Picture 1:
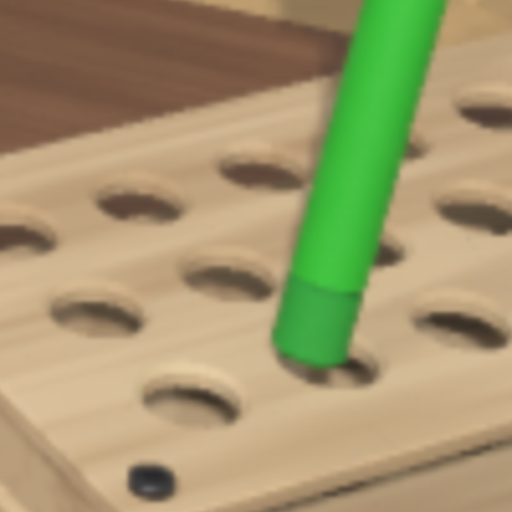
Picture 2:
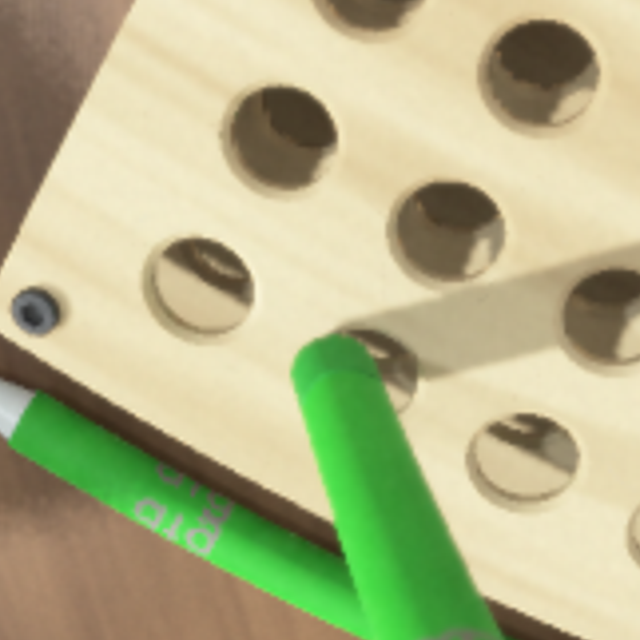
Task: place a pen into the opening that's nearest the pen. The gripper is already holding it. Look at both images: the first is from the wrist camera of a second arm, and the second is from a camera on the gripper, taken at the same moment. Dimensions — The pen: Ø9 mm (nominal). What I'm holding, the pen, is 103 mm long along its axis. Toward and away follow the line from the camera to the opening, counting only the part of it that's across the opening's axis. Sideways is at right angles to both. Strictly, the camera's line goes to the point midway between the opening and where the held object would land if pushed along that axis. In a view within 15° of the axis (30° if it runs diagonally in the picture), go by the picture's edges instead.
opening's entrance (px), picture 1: (330,356)
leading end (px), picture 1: (306,355)
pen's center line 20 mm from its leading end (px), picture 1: (348,202)
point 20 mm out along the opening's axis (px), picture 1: (352,218)
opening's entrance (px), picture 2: (364,380)
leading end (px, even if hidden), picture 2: (331,368)
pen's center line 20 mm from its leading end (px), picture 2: (364,456)
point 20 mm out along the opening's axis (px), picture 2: (337,467)
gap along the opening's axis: 1 mm
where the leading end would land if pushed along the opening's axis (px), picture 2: (333,364)
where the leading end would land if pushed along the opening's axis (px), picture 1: (304,363)
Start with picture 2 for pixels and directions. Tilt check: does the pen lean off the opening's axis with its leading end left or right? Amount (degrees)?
16° left
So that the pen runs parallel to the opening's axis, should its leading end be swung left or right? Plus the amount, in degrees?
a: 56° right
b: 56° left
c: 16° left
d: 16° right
d
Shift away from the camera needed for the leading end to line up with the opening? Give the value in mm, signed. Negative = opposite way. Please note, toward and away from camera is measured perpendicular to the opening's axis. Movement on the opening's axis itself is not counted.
1
